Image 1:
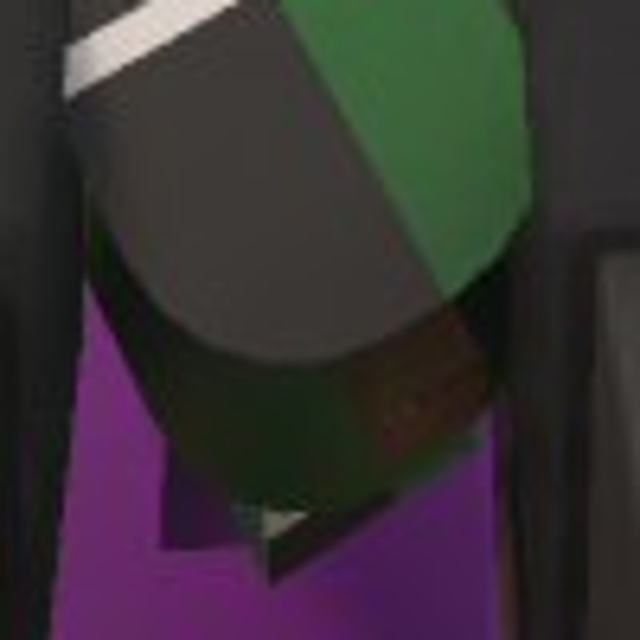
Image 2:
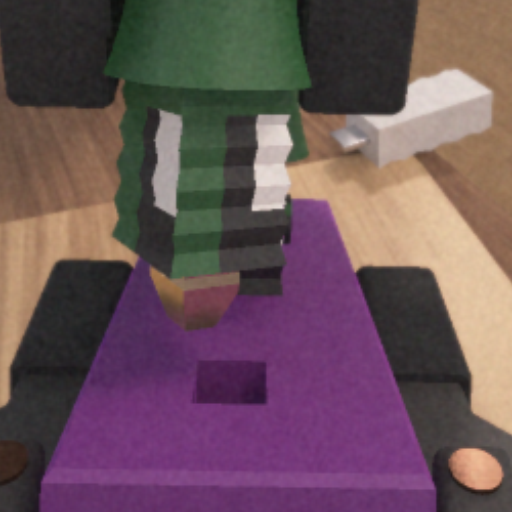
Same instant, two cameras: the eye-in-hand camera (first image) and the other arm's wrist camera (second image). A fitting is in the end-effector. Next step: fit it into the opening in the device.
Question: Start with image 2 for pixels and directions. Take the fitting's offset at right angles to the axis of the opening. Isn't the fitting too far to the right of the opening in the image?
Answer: No

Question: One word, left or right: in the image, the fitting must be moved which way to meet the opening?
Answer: right

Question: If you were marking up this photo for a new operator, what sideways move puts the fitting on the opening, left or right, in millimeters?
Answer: Right, 3.7 mm

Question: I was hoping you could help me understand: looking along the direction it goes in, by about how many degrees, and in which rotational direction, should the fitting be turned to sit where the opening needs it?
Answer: 29° clockwise

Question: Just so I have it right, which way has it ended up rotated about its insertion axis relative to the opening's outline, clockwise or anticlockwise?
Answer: Anticlockwise

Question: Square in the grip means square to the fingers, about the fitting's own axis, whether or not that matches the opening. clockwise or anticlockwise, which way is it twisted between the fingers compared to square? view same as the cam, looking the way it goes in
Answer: anticlockwise

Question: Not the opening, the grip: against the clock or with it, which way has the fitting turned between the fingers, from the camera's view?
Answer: against
